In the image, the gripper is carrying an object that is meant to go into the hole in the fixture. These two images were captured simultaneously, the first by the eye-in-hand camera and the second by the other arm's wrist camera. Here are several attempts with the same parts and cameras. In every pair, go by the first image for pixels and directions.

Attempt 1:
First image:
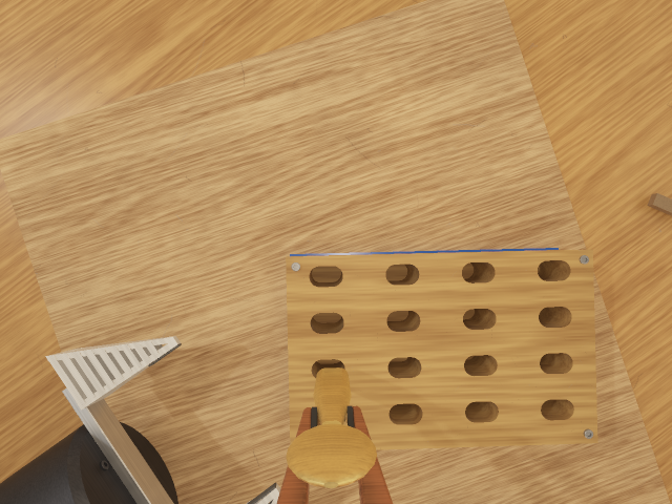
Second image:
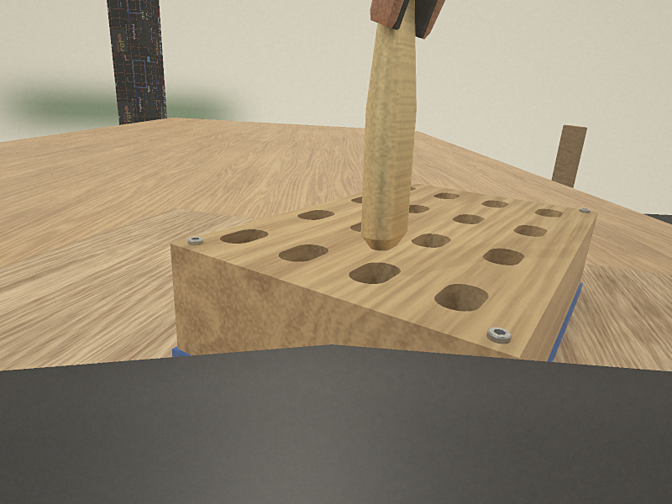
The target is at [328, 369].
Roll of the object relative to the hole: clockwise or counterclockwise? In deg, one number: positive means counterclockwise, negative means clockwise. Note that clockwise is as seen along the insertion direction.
0
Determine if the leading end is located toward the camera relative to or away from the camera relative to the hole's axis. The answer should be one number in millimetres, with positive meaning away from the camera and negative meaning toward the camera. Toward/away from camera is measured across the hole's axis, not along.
0.8
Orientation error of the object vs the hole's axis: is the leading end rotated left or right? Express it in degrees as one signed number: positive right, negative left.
1
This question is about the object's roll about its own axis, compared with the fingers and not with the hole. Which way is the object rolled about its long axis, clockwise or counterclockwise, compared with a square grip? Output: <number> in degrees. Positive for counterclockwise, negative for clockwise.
0
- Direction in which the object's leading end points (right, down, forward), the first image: [0.00, 0.04, 1.00]
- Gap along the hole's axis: 7.7 mm

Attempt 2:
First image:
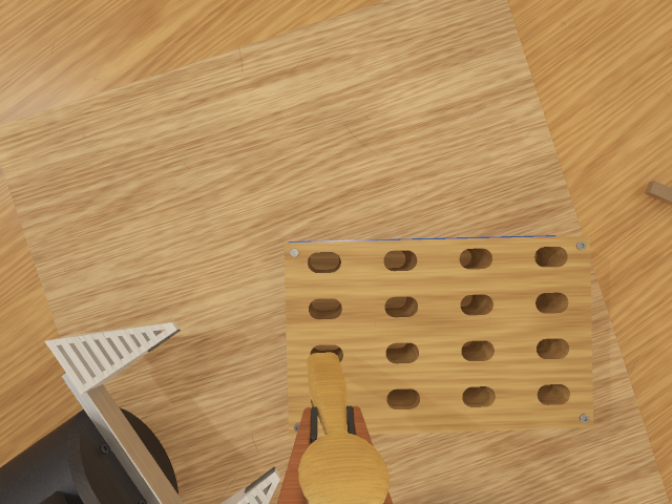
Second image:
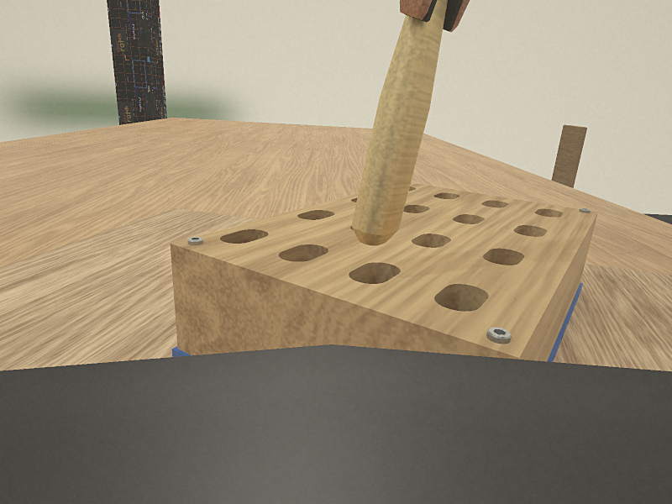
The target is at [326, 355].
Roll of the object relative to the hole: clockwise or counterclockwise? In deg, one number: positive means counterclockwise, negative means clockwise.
0
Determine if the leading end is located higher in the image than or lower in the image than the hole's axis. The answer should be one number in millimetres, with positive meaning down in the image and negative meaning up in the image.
-0.6
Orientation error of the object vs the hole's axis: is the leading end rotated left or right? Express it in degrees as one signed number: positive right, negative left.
-5
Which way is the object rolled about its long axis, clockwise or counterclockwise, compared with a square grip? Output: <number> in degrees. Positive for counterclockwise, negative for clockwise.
0
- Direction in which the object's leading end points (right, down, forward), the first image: [-0.10, -0.13, 0.99]
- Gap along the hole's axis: 9.8 mm

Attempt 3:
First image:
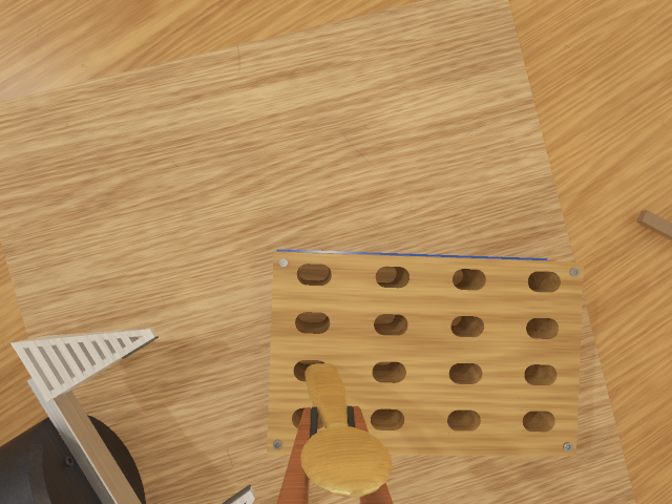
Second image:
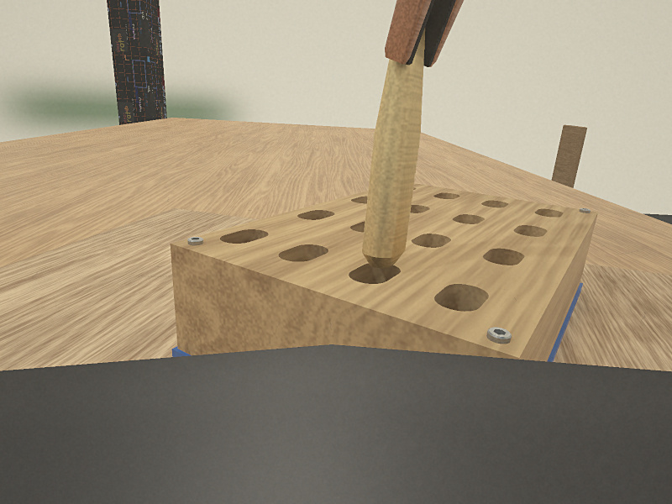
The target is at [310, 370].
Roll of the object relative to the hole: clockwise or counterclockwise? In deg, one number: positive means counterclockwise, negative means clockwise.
3
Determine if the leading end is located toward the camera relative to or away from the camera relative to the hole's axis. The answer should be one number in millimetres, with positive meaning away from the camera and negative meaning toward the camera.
-0.1
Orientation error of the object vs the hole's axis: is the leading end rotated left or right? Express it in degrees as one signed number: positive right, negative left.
-3
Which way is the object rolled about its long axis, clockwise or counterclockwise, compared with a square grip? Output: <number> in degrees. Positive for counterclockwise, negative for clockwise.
0
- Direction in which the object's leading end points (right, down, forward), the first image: [-0.12, -0.01, 0.99]
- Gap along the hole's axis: 1.2 mm

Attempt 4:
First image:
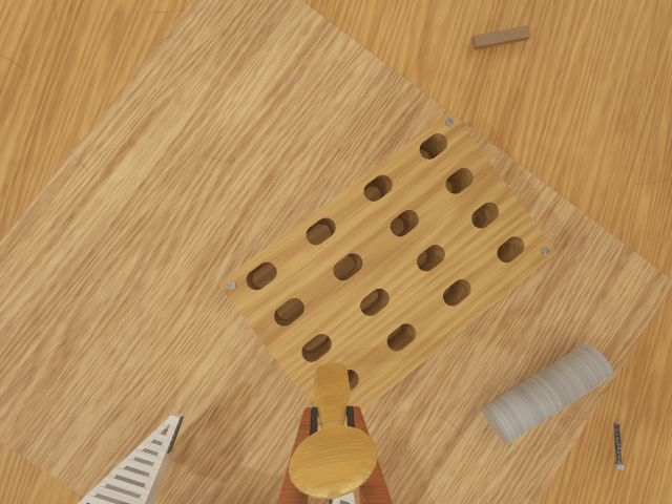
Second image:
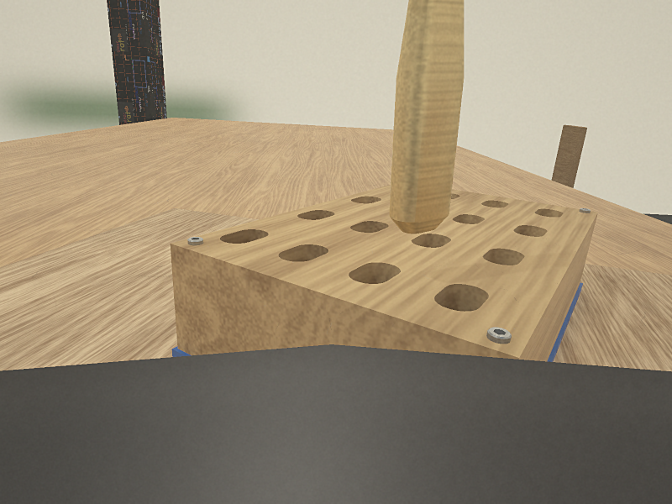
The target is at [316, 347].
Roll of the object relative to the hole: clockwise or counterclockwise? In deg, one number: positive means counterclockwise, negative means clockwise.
-27
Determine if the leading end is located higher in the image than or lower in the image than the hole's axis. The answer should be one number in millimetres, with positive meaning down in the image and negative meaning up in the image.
9.2
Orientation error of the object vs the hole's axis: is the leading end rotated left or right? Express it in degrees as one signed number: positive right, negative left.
4
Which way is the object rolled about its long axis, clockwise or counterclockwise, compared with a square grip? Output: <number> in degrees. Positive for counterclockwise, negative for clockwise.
8
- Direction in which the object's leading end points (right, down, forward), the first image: [-0.02, -0.01, 1.00]
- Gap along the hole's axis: 15.4 mm

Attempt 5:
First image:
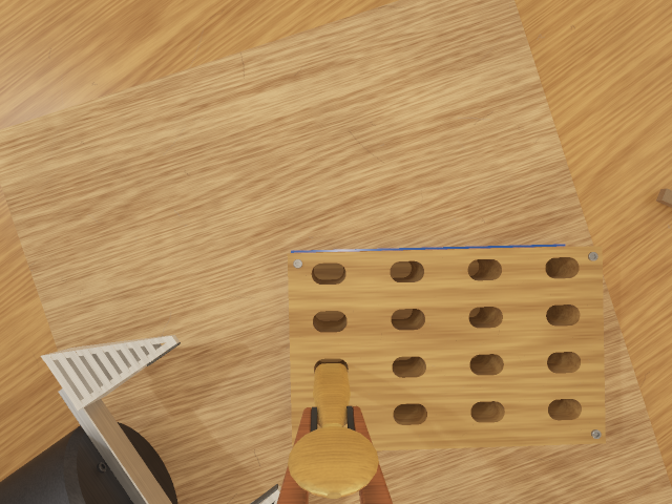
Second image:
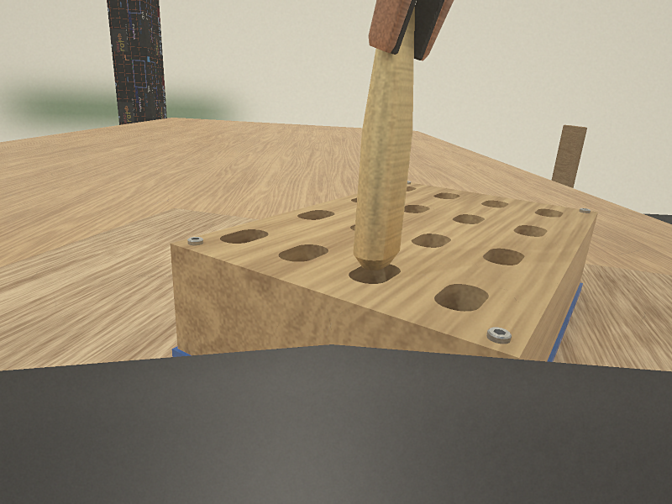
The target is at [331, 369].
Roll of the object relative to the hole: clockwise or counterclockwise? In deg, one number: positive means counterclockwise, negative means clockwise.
0
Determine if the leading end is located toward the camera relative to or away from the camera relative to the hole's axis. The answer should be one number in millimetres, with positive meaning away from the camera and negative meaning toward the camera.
0.0
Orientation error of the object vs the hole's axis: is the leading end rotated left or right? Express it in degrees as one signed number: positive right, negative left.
0
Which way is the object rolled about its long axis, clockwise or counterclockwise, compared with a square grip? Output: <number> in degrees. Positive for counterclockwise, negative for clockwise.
0
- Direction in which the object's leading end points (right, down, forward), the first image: [-0.02, -0.01, 1.00]
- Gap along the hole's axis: 2.4 mm

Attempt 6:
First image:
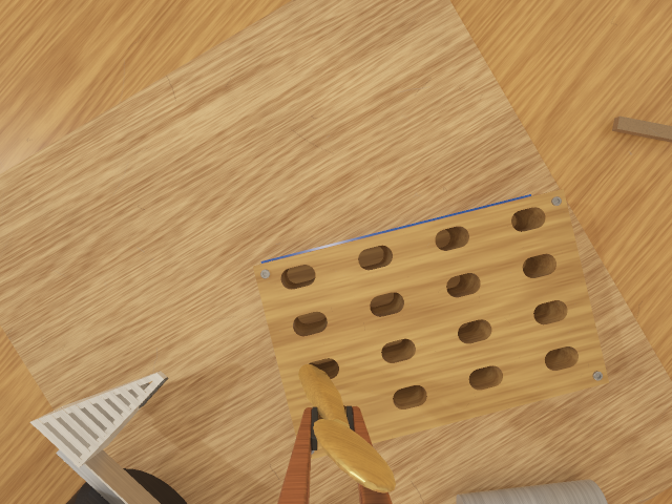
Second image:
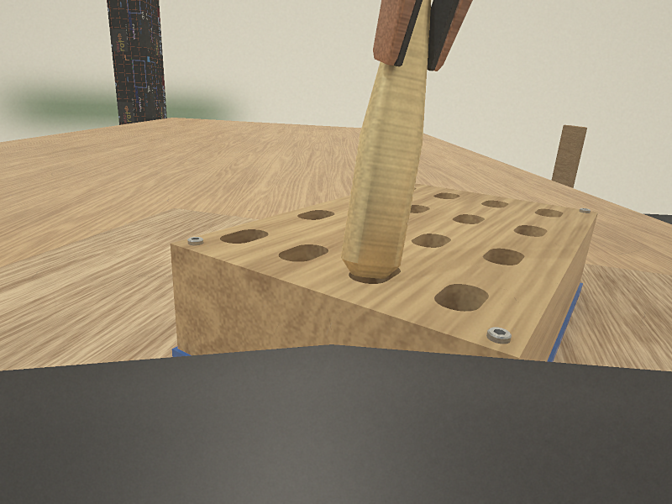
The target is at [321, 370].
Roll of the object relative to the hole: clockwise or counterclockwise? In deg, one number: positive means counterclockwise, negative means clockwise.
-44
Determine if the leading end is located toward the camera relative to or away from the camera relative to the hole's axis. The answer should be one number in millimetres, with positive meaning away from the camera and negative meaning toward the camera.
2.3
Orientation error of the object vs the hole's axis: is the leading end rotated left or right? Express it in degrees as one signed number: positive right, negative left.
-9
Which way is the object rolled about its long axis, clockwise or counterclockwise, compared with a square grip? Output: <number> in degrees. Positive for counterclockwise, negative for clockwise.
-31
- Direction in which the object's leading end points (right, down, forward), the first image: [-0.19, 0.03, 0.98]
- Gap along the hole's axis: 0.9 mm
